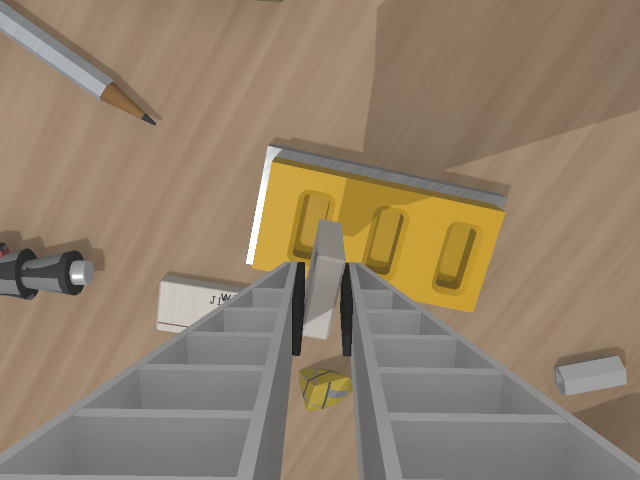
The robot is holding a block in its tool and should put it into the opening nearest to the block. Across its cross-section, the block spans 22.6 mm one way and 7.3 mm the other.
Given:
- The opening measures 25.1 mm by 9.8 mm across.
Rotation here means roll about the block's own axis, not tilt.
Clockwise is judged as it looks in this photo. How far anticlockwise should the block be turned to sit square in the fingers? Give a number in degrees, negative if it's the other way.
11
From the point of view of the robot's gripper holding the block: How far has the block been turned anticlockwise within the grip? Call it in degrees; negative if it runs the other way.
-11
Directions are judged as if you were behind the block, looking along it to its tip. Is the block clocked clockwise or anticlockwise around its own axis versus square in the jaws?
clockwise
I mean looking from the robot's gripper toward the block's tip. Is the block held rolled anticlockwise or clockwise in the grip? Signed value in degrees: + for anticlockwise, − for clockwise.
-11
